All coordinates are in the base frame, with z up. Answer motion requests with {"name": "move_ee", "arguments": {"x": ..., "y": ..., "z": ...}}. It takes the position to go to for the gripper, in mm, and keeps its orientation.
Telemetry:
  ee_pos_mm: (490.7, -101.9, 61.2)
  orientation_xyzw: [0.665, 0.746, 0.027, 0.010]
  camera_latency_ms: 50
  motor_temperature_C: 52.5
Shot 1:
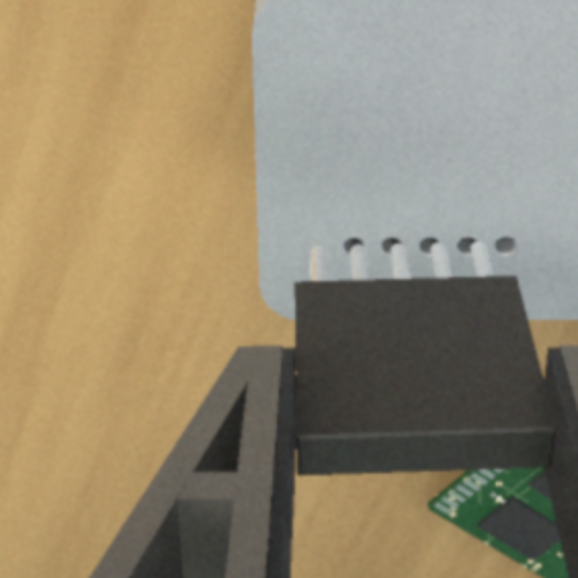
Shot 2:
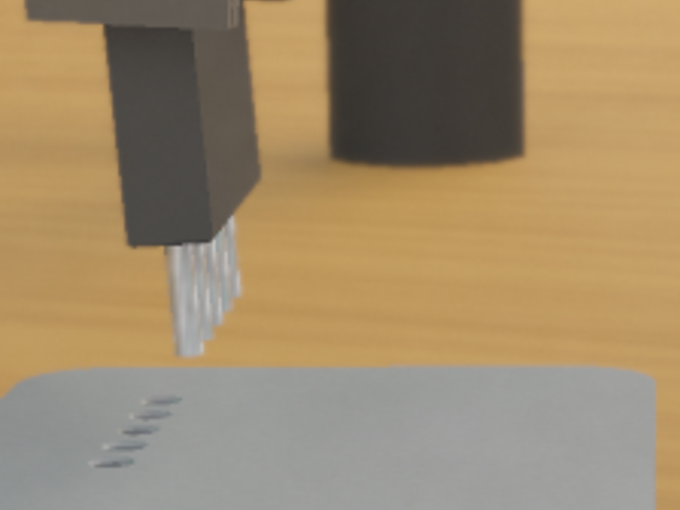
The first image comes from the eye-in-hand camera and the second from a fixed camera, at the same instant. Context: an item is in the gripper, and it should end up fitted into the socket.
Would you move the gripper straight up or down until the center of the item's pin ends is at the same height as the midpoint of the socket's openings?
{"name": "move_ee", "arguments": {"x": 490.7, "y": -101.9, "z": 54.2}}
